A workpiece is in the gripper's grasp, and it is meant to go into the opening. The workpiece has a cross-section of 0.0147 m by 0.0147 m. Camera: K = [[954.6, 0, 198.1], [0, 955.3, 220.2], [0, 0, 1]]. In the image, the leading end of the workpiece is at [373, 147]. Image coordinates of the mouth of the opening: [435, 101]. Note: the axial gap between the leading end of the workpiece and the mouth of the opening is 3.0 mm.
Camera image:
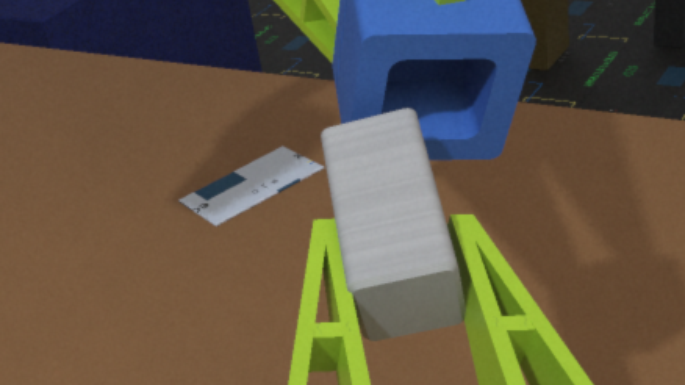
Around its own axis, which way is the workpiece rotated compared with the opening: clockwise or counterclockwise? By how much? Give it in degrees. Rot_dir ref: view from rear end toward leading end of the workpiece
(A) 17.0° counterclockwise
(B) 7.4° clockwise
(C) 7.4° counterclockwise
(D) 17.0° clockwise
A
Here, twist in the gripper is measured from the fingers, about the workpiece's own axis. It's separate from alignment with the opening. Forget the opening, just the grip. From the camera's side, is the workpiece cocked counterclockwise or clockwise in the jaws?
counterclockwise
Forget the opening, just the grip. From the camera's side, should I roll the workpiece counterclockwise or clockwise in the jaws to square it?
clockwise
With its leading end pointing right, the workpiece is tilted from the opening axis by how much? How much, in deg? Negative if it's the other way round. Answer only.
-1.2
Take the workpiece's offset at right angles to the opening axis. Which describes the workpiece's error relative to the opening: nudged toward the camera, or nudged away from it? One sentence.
It's nudged away from the camera.
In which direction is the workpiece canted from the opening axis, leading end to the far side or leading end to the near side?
near side
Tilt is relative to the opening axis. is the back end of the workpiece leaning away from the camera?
yes
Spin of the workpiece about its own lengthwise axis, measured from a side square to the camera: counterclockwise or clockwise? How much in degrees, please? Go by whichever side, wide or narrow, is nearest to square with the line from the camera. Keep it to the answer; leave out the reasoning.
counterclockwise, 1.1°
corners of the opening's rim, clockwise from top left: [390, 60], [500, 58], [477, 139], [376, 140]
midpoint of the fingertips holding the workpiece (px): [391, 226]
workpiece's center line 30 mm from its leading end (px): [408, 302]
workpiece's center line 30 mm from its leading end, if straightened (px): [402, 299]
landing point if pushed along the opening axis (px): [371, 134]
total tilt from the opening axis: 2.1°
